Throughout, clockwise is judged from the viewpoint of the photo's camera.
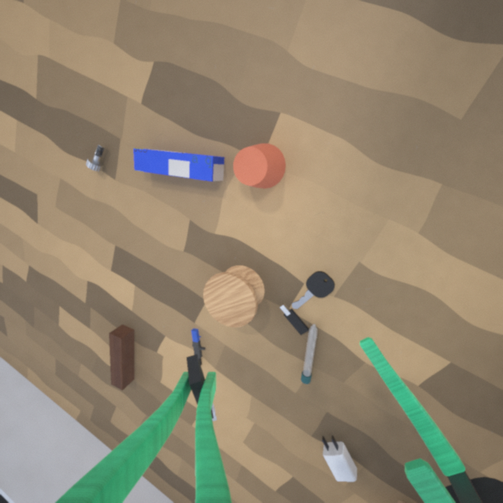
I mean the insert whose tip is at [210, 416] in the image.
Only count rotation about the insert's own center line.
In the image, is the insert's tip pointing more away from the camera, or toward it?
away

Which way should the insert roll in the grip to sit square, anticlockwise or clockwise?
clockwise

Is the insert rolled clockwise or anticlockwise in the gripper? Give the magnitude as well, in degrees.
16° anticlockwise
